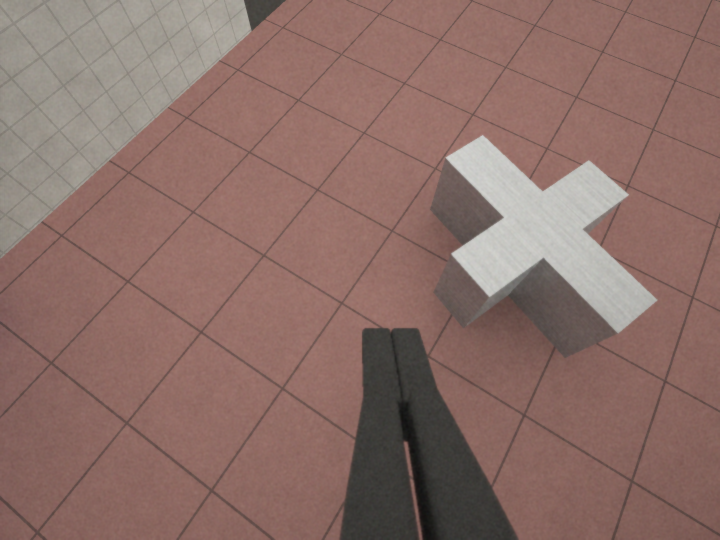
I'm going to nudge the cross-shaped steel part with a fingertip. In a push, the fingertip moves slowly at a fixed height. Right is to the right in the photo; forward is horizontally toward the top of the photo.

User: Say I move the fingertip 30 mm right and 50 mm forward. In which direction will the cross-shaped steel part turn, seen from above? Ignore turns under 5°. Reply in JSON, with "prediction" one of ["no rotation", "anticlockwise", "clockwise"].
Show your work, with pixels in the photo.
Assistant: The push goes from (390, 344) to (469, 205).
In the photo, it goes mostly up.
The center of mass is at (524, 247). Projected to the push's height, it's at (536, 231).
The push's line passes left of the center of mass.
Pushing up, left of the center of mass, turns it clockwise.
Answer: {"prediction": "clockwise"}
